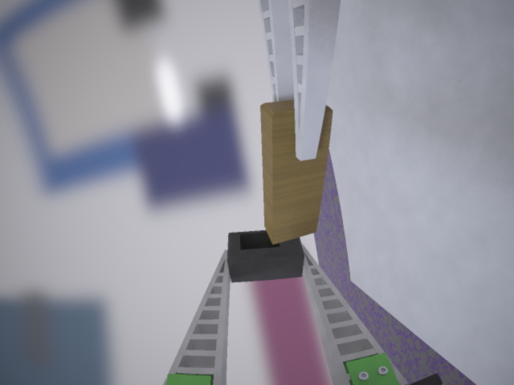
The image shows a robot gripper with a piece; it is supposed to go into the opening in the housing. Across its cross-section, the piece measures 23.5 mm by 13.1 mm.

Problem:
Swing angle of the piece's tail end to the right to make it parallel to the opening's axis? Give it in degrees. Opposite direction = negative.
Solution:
-1
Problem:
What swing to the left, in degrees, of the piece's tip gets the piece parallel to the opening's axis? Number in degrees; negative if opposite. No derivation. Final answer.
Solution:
-1
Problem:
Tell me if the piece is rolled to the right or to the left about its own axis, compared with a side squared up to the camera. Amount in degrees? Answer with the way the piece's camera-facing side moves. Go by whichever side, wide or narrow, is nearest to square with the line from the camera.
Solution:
Right, 25 degrees
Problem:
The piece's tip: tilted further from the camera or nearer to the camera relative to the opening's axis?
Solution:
Further
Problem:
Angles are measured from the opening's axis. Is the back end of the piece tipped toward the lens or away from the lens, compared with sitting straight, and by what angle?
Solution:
Toward the lens, 7°
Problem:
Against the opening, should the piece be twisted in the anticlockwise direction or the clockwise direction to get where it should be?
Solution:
clockwise
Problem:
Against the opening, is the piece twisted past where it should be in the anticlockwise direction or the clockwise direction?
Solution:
anticlockwise
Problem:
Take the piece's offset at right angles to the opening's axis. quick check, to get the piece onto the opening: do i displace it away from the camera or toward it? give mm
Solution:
away from the camera, 11.4 mm
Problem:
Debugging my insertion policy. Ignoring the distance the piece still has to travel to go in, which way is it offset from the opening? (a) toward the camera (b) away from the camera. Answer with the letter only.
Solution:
a
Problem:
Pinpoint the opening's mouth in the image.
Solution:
(260, 240)
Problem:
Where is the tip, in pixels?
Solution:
(290, 230)
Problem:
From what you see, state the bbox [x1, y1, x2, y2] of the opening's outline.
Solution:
[240, 231, 282, 249]
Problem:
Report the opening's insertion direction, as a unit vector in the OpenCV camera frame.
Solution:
[0.05, 0.85, 0.53]
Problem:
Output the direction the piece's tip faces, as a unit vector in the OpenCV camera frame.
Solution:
[0.04, 0.78, 0.62]
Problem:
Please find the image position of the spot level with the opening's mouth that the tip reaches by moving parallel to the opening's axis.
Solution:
(289, 253)
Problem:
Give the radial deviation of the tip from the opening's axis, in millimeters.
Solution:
19.9 mm
